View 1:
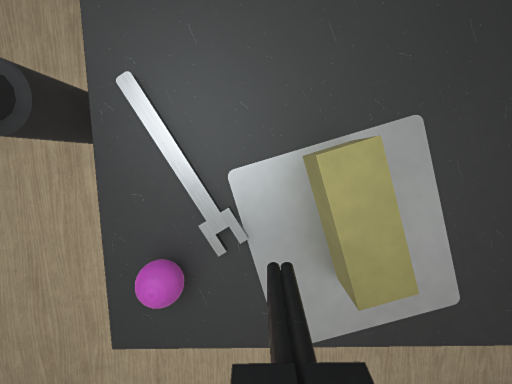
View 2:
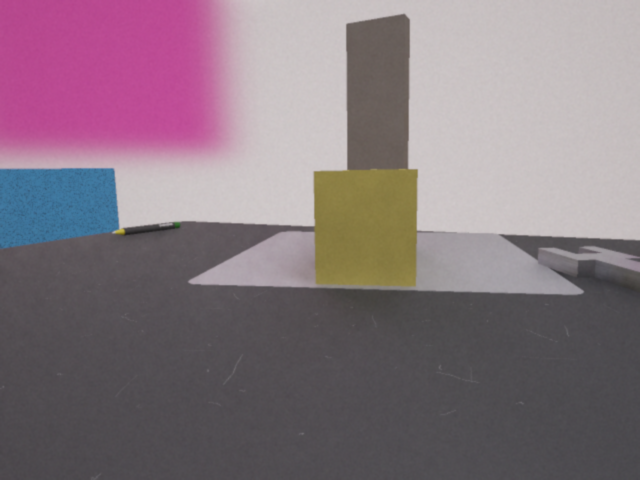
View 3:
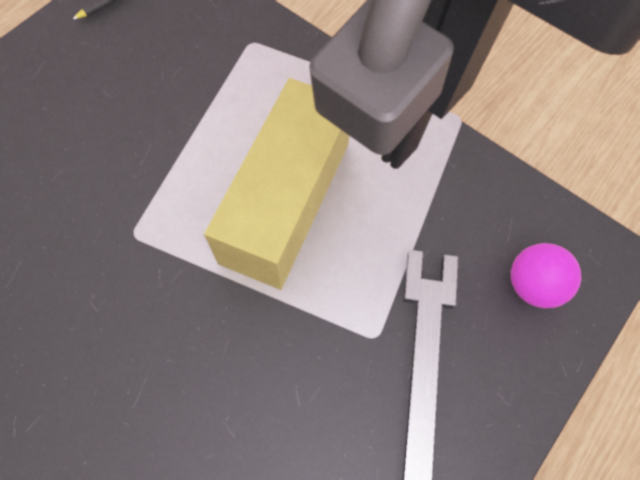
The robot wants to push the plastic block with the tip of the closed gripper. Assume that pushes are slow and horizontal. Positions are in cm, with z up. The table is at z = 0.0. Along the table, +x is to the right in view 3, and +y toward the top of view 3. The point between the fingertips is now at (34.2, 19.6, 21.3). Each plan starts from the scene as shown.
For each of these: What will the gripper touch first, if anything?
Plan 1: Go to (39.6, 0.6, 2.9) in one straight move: Nothing
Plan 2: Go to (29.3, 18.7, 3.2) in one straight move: Nothing
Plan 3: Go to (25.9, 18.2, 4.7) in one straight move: The plastic block
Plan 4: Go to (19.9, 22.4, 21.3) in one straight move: Nothing
